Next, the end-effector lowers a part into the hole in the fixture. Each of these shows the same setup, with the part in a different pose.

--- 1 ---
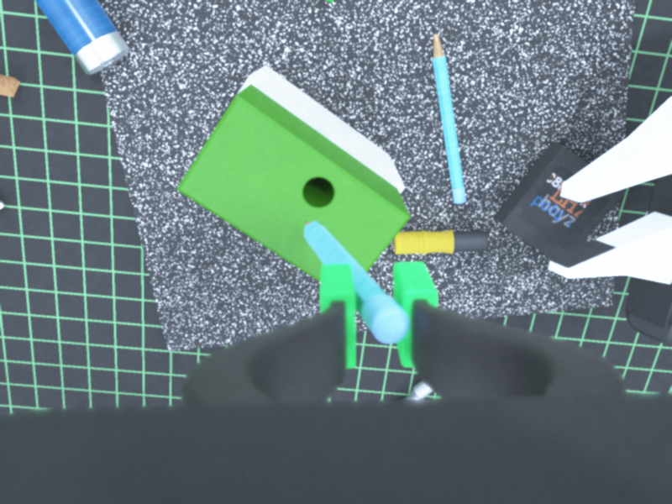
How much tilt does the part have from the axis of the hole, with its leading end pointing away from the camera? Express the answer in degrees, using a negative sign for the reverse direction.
+8

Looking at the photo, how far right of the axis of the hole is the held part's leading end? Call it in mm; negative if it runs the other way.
-3.7
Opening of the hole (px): (318, 192)
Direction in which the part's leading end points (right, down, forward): [-0.21, -0.24, 0.95]

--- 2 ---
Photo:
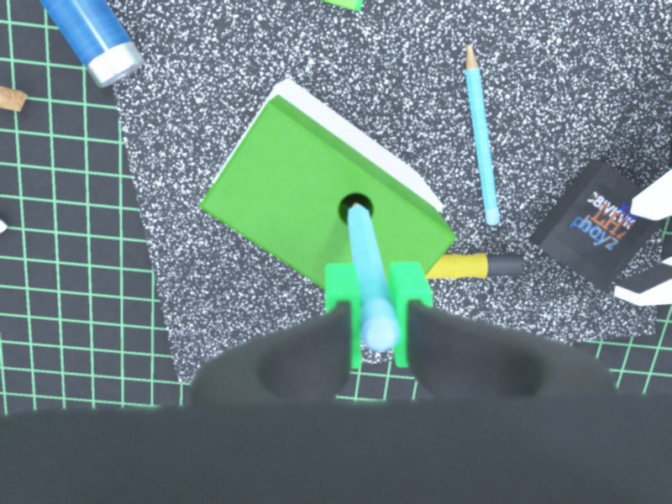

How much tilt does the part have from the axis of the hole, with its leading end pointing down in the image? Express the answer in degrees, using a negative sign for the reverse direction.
0

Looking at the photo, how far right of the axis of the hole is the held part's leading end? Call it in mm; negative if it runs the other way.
-0.1
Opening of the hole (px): (355, 210)
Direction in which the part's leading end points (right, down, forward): [-0.01, -0.32, 0.95]

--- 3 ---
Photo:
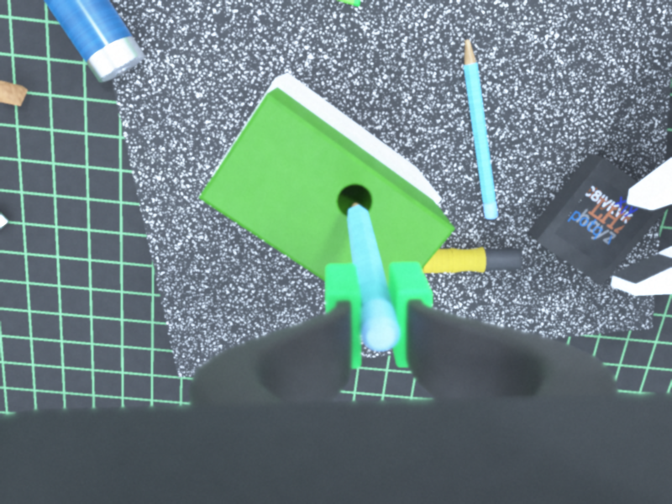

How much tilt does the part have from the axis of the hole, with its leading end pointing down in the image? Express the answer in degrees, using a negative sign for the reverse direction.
0

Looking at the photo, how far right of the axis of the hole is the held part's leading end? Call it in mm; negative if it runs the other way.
0.0
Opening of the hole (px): (354, 201)
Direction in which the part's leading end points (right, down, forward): [-0.02, -0.32, 0.95]

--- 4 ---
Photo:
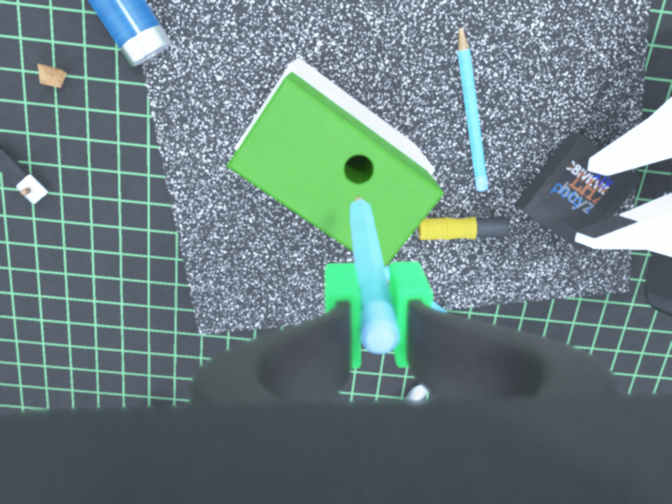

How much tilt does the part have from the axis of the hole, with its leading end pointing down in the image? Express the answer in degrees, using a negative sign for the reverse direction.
0

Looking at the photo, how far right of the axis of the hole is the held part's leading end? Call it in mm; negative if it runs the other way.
-2.2
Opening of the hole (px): (358, 169)
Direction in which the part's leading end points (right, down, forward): [-0.01, -0.35, 0.94]

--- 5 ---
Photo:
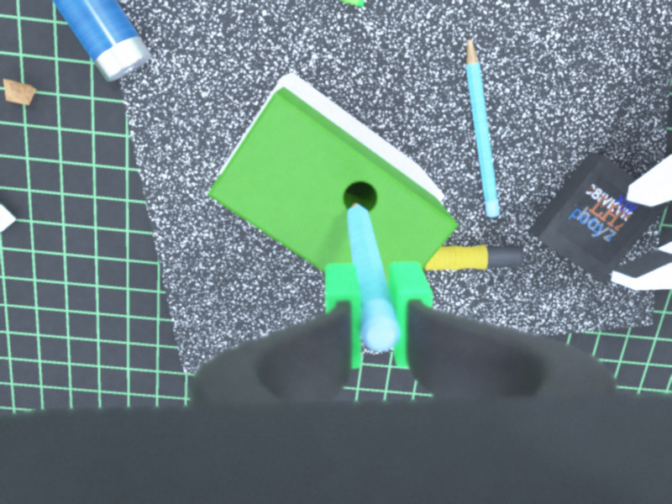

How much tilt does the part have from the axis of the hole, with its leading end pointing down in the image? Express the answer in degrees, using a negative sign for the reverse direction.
0

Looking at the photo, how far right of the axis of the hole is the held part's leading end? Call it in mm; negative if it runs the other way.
-2.2
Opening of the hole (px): (360, 198)
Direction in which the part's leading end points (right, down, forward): [-0.02, -0.32, 0.95]

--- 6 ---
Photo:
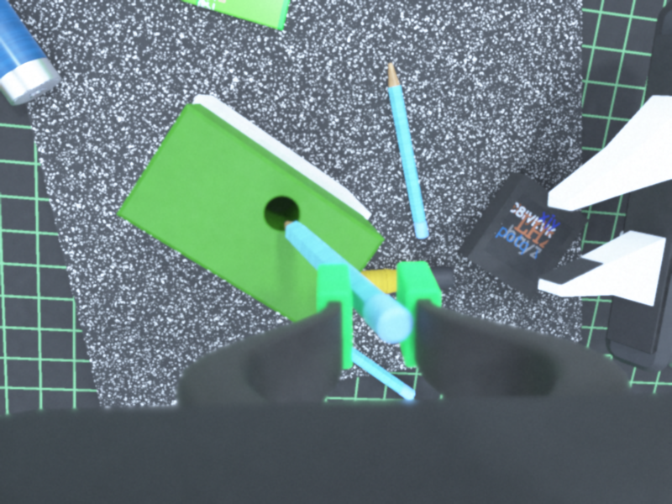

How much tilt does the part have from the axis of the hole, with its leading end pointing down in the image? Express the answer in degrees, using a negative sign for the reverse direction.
0

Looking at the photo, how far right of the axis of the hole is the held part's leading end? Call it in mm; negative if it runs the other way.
+1.0
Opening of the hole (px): (282, 213)
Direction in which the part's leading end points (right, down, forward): [-0.29, -0.24, 0.93]
